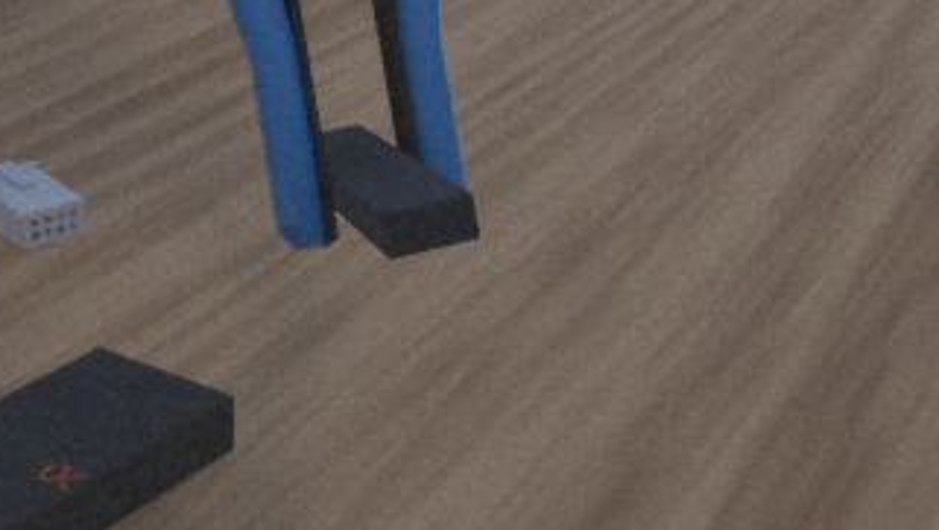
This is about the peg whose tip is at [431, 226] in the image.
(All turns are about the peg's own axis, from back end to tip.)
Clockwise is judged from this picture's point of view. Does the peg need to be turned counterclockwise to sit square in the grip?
no
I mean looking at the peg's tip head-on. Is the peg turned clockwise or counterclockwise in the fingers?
counterclockwise
